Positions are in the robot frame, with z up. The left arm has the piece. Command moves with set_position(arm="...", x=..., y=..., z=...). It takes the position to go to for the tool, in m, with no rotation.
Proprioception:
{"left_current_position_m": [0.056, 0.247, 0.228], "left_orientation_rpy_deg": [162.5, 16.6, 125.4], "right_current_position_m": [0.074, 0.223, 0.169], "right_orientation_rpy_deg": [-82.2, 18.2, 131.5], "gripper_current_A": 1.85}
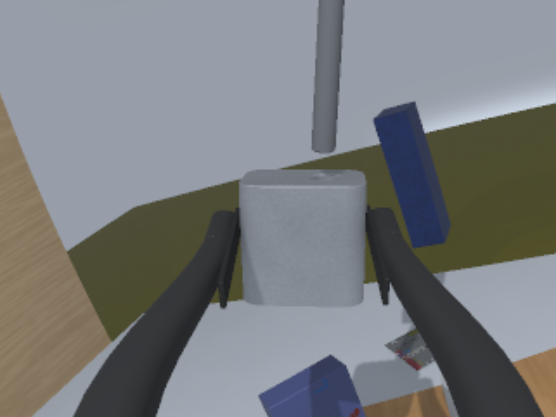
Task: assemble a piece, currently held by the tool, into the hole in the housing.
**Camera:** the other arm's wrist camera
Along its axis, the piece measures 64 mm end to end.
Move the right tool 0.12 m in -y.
set_position(arm="right", x=0.074, y=0.103, z=0.169)
